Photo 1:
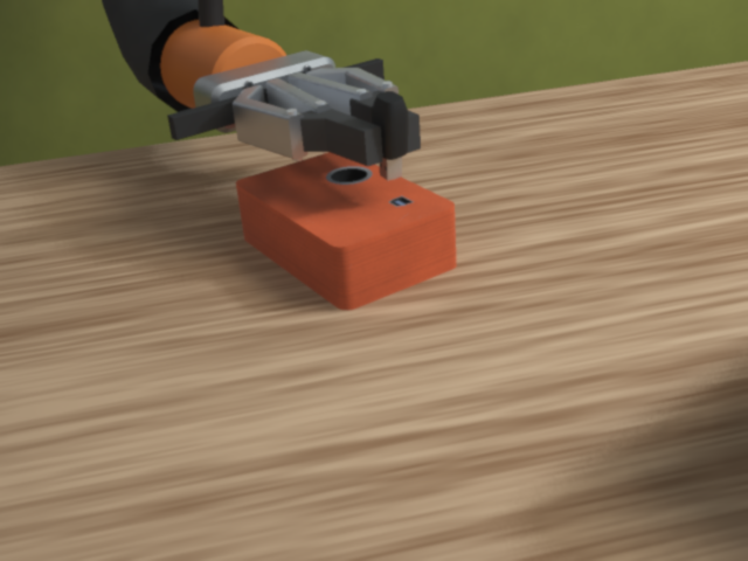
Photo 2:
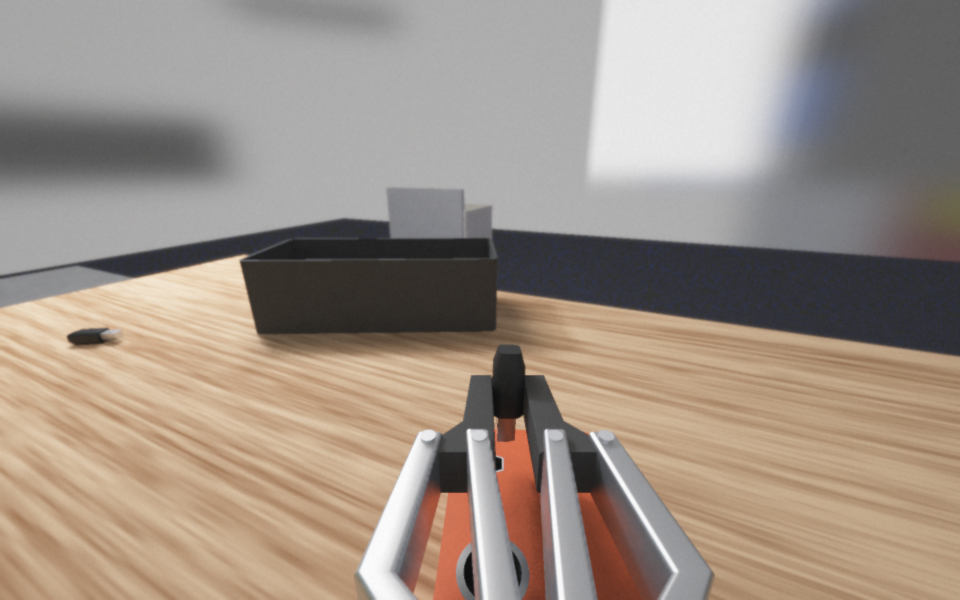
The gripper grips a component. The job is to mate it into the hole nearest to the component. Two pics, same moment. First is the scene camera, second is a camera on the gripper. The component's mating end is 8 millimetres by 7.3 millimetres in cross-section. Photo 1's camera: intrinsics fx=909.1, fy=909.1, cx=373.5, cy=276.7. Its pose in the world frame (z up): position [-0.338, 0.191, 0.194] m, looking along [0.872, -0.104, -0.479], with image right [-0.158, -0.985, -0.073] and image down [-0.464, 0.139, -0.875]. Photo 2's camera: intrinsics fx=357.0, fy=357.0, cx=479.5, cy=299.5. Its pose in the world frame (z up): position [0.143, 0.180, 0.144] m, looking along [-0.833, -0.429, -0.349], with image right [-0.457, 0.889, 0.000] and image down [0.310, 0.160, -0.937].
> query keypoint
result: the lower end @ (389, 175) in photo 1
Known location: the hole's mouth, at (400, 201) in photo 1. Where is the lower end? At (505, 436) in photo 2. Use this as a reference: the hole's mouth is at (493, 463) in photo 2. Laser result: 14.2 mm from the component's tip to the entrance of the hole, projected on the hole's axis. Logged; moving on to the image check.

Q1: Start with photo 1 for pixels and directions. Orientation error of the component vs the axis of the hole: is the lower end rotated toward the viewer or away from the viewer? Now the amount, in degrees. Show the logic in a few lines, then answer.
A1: If it were straight, the component would be seen about 68° from end-on
It's seen about 60° from end-on
Its back end leans 68 - 60 = 8° toward the viewer, so its lower end points away from the viewer
Answer: 8 degrees away

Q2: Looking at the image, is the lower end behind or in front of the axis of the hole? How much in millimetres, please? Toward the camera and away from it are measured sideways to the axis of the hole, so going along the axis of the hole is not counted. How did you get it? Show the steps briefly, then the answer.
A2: Photo 1: lower end at (389, 175), hole at (400, 201)
Photo 2: lower end at (505, 436), hole at (493, 463)
Let g be the gap along the axis, d the offset away from photo 1's camera, and s the offset to the right in photo 1
s ≈ -3.8 mm
In photo 1 it looks 11.7 mm out along the axis: 0.91 g + 0.41 d = 11.7
In photo 2 it looks 10.3 mm out along the axis: 0.71 g - 0.59 d + 0.39 s = 10.3
Solving: g = 14.2 mm, d = -2.9 mm
Answer: 2.9 mm in front

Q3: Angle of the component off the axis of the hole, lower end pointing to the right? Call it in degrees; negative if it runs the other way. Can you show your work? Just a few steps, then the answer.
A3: Lower end at (389, 175)
30 mm back along its center line: (389, 113)
If it were straight, that would be at (385, 110)
The difference has a component of 4.1 px to the right
At about 2.35 px/mm, that's 4.1 / 2.35 = 1.7 mm
Its back end leans asin(1.7 / 30) = 3° that way, so its lower end points to the left
Answer: -3

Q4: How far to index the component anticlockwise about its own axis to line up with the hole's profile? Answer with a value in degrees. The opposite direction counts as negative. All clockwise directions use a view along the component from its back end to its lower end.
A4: -2
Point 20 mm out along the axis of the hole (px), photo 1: (397, 160)
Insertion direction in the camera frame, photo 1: [0.07, 0.87, 0.48]
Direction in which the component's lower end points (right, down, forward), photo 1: [0.01, 0.81, 0.59]
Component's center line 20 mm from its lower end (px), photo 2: (507, 391)
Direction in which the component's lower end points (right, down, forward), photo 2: [-0.03, 0.98, 0.21]
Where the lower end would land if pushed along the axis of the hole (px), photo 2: (504, 463)
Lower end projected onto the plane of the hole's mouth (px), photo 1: (391, 204)
